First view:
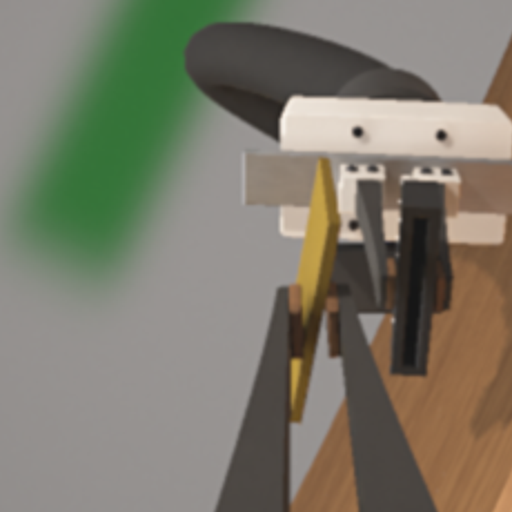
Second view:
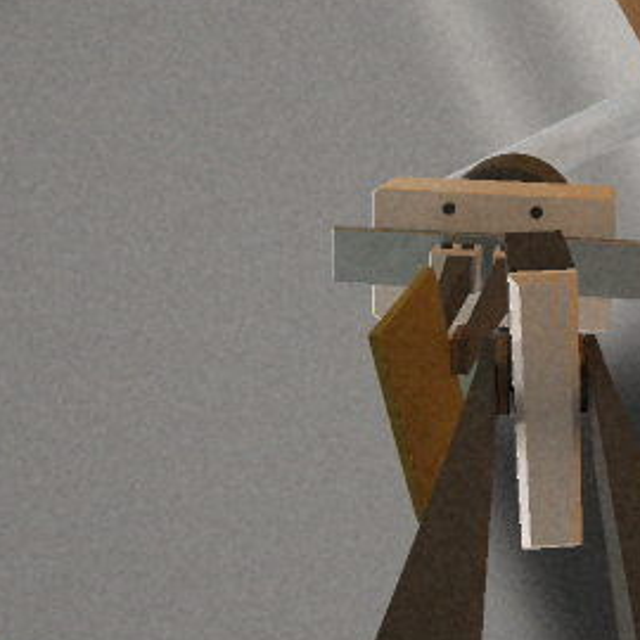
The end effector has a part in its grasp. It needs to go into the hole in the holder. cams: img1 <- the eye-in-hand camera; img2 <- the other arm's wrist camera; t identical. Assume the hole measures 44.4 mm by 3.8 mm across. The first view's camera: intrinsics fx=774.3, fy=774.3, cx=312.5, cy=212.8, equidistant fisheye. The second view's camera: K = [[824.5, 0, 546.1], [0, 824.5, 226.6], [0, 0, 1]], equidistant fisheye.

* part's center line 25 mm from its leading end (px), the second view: [421, 388]

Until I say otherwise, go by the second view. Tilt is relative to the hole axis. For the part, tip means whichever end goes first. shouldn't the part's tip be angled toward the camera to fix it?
no

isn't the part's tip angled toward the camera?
yes
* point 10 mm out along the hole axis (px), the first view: [415, 311]
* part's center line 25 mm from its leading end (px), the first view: [311, 268]
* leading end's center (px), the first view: [309, 236]
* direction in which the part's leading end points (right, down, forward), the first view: [-0.02, -0.27, 0.96]
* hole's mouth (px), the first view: [415, 295]

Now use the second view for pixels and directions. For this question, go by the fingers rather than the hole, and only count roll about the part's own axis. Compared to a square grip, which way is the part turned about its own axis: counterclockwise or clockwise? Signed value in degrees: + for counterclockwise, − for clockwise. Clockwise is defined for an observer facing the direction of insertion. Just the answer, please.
-12.8

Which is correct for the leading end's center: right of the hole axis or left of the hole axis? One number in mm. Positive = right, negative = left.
-27.2
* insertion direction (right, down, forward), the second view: [0.08, 0.23, -0.97]
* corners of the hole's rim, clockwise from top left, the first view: [413, 218], [428, 218], [415, 366], [402, 366]

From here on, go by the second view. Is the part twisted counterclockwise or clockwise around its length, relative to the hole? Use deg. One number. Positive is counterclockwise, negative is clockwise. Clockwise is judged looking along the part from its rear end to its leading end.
-8.8

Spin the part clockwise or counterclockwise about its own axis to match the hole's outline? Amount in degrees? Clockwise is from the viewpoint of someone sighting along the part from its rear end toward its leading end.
8.8 degrees counterclockwise

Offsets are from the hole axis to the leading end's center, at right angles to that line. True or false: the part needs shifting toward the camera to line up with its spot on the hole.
True
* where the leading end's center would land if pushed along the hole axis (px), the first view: [310, 233]
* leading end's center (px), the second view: [398, 433]
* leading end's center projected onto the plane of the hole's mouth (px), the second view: [397, 437]
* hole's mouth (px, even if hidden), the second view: [537, 358]

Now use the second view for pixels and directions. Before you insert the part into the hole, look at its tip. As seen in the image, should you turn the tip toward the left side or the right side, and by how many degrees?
The right side, 7.5 degrees
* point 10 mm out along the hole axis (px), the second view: [534, 339]

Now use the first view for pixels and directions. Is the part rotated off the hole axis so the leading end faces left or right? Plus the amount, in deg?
7.0 degrees left

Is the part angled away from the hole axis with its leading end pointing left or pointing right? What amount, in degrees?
7.0 degrees left
